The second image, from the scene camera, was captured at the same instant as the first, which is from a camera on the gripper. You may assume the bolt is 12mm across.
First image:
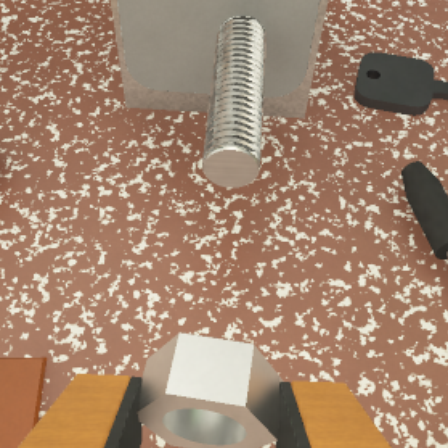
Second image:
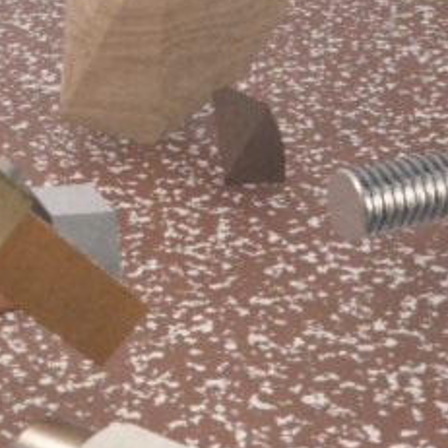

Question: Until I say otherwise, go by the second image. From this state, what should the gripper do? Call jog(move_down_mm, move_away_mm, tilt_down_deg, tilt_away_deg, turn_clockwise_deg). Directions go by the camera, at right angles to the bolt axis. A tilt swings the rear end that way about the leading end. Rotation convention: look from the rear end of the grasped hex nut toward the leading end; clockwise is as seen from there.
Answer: jog(-0.1, 0.0, 7, -2, 0)
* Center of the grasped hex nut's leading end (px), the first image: (214, 368)
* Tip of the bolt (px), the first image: (230, 169)
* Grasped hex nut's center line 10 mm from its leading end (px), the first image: (204, 426)
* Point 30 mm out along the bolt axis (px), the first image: (220, 298)
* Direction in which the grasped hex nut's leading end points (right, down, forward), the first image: [0.17, -0.79, 0.59]
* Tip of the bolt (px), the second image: (343, 205)
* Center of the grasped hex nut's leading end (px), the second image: (98, 255)
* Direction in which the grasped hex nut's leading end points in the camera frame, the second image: [0.96, -0.10, 0.25]
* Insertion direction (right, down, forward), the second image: [0.94, -0.22, 0.27]
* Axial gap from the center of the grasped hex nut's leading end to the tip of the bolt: 42.9 mm
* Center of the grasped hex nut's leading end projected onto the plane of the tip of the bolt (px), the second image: (343, 205)
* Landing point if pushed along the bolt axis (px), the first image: (230, 169)
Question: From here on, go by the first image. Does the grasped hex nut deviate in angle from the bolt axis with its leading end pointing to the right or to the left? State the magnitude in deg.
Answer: 4.9 degrees right
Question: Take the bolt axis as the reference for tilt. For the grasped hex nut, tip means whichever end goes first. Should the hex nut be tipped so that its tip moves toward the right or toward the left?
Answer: Its tip should move toward the left.
